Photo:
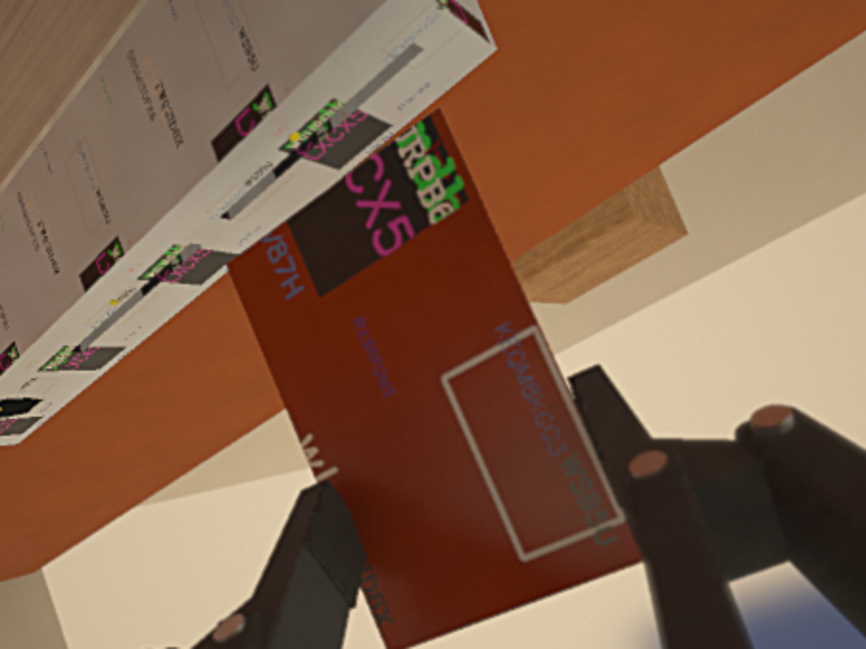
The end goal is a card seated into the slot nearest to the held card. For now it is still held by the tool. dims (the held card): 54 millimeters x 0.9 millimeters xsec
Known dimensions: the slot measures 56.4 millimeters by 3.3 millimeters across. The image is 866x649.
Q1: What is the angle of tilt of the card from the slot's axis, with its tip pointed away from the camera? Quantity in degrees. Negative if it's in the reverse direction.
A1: 1
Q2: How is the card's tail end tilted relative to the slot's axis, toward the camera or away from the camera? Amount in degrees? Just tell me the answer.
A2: Toward, 1 degree
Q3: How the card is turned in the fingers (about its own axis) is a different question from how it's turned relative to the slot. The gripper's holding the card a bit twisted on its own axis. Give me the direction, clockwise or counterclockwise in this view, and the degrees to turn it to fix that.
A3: Clockwise, 12°
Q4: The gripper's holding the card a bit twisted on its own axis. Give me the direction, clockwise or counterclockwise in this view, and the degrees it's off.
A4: Counterclockwise, 12°
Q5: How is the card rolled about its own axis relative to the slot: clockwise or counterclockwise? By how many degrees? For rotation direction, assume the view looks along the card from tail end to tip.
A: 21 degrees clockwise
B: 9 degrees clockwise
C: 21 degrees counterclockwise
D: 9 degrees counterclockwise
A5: B
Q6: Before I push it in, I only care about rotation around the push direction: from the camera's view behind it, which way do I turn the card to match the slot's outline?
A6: Counterclockwise
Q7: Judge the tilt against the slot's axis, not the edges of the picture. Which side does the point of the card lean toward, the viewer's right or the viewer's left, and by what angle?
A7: The viewer's left, 2°
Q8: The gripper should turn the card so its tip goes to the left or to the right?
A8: So the tip goes to the right.
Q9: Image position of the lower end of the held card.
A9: (324, 191)
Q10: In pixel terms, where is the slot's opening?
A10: (311, 141)
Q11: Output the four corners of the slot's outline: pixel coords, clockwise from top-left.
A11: (218, 217), (413, 42), (424, 49), (231, 220)
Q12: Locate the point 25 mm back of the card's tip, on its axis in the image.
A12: (375, 308)
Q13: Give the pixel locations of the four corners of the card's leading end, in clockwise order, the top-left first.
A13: (229, 260), (431, 111), (434, 113), (232, 260)
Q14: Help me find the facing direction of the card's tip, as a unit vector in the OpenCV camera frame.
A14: [-0.40, -0.91, 0.09]
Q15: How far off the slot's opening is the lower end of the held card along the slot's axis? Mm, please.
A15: 10.6 mm
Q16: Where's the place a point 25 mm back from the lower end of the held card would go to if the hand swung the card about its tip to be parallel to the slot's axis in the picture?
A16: (370, 311)
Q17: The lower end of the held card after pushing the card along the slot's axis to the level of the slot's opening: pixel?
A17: (305, 142)
